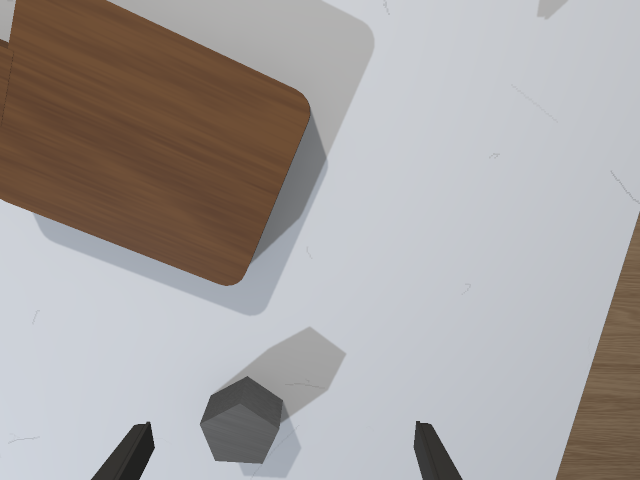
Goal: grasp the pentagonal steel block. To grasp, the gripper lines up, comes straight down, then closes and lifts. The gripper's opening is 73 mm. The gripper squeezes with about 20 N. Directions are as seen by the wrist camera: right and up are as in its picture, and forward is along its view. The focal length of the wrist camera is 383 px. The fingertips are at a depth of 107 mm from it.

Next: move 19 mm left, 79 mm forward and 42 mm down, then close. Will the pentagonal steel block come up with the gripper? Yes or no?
Yes

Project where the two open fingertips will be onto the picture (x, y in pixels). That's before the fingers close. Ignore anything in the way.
(184, 439) and (334, 438)

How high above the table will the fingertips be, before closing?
10 mm

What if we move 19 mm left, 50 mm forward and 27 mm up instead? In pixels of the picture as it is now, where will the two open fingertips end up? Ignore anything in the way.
(159, 307) and (338, 307)

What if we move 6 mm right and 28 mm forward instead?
(204, 394) and (412, 393)

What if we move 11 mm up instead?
(153, 394) and (414, 393)
